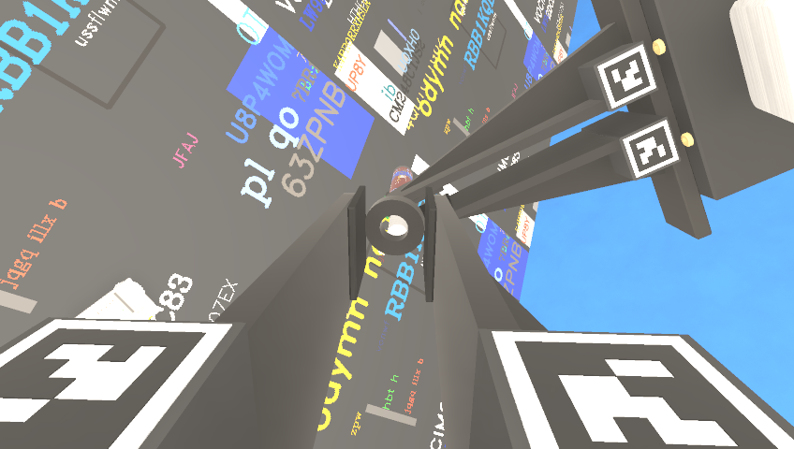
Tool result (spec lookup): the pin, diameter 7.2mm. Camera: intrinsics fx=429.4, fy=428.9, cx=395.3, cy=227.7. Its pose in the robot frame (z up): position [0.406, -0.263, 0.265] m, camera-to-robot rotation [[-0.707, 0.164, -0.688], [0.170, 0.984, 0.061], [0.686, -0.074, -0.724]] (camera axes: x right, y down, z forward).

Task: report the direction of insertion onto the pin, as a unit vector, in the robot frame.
[-0.73, -0.23, -0.64]
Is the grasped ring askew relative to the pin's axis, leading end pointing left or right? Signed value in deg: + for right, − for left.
+6
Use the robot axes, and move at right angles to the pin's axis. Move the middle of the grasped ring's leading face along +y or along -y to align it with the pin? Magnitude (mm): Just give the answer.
12 mm +y
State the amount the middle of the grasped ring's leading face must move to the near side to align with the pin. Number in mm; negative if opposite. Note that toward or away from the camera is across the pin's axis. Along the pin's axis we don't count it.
-12
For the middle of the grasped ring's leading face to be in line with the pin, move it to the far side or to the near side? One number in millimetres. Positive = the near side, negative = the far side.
-12
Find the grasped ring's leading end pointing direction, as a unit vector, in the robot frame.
[-0.79, -0.30, -0.53]
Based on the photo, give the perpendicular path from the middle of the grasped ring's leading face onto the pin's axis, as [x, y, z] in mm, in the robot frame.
[-0.4, 11.8, -3.8]
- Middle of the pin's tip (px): (397, 234)
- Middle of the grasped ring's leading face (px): (396, 222)
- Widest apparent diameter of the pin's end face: 20 px
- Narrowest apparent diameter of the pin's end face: 19 px
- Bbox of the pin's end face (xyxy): [387, 224, 407, 243]
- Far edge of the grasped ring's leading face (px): (393, 249)
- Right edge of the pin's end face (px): (407, 235)
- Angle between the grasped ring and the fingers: 8°
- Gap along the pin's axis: 27 mm
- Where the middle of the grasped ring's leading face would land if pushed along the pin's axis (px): (398, 200)
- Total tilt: 8°
